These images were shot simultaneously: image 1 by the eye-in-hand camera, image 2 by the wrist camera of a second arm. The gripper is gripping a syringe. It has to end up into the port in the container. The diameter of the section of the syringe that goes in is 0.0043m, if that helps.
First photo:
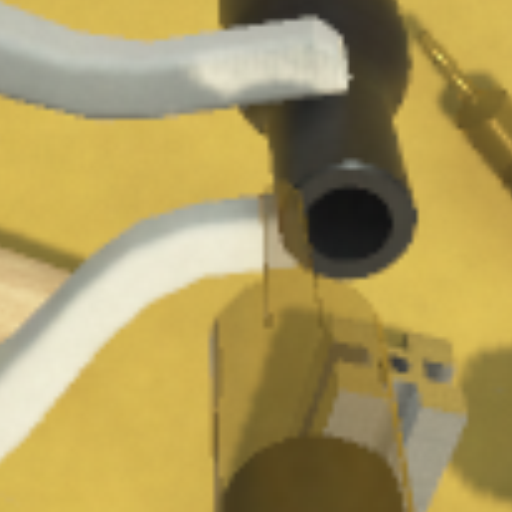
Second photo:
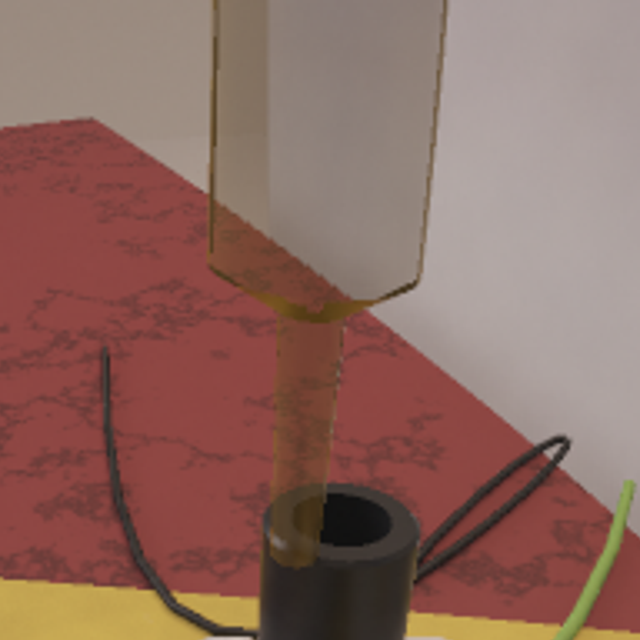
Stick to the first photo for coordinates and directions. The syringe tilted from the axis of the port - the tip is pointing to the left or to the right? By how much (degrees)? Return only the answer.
right, 0.2°

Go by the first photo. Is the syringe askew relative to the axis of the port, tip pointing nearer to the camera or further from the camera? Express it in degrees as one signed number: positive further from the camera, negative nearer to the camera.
-1.0

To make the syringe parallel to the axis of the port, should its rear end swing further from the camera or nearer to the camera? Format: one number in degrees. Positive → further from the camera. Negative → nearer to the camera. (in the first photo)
-1.0

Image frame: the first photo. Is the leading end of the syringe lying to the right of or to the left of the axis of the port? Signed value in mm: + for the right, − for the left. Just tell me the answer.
-5.4

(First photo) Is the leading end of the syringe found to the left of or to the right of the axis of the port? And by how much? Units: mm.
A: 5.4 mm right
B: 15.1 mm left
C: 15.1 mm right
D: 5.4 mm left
D

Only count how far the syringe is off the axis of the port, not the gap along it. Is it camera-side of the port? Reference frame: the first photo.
Yes.

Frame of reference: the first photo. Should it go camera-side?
No.
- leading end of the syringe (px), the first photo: (281, 198)
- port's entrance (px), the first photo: (348, 225)
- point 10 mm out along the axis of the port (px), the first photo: (359, 287)
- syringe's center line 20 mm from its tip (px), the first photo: (295, 334)
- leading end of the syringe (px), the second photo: (293, 554)
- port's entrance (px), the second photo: (341, 519)
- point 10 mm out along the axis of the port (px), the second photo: (351, 399)
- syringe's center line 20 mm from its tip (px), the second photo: (313, 285)
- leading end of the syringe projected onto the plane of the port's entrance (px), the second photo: (293, 556)
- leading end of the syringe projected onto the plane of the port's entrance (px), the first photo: (280, 197)
